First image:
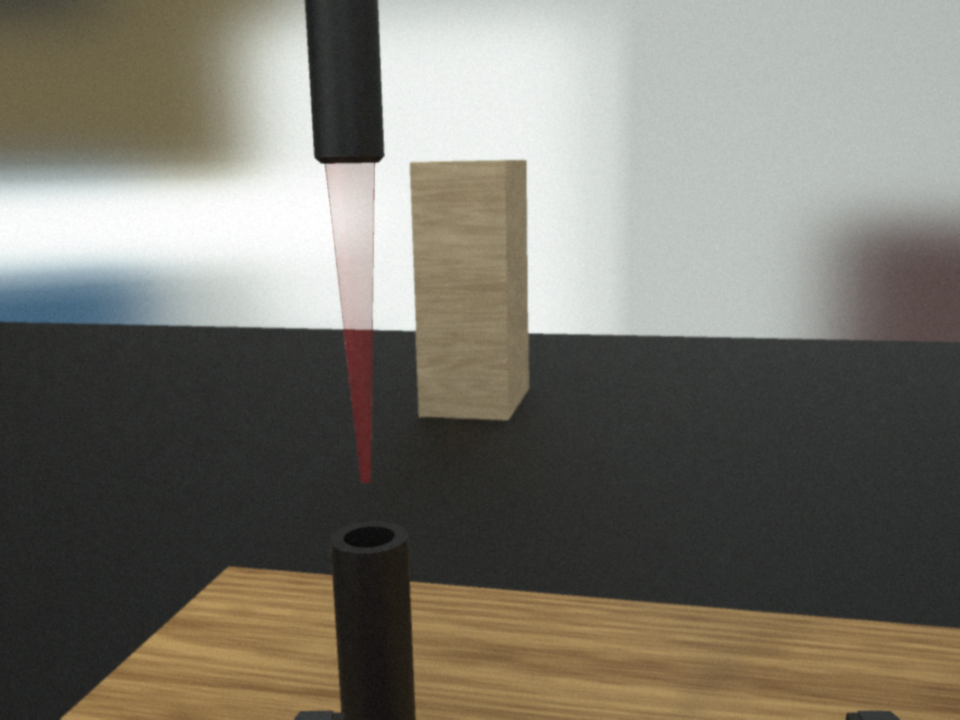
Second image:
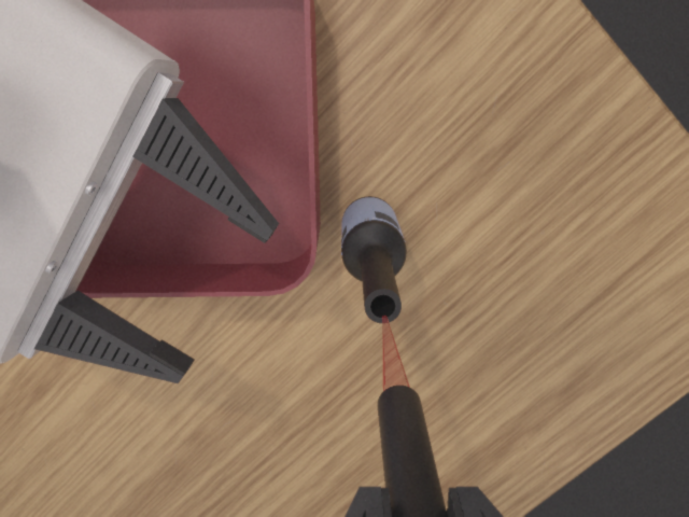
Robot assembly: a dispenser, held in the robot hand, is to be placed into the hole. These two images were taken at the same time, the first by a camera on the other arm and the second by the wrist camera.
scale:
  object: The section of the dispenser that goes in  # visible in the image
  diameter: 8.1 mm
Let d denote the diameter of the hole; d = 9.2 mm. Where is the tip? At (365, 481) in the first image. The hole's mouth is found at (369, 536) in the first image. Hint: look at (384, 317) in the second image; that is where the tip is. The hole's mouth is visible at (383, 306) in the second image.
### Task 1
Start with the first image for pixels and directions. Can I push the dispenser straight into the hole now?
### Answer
Yes. It's lined up and straight, so slide it straight in.
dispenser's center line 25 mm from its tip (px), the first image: (358, 341)
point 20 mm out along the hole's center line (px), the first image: (363, 428)
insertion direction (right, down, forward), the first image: [0.02, 0.97, 0.22]
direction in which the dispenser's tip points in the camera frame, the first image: [0.02, 0.97, 0.22]
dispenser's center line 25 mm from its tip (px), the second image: (390, 350)
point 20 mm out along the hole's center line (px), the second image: (386, 329)
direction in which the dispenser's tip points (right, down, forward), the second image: [0.00, -0.31, 0.95]
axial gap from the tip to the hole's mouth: 10.4 mm
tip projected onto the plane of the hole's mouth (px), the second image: (382, 306)
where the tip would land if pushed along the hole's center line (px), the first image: (368, 536)
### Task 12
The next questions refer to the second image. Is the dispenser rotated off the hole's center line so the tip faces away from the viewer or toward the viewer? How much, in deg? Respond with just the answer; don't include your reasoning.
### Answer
0°
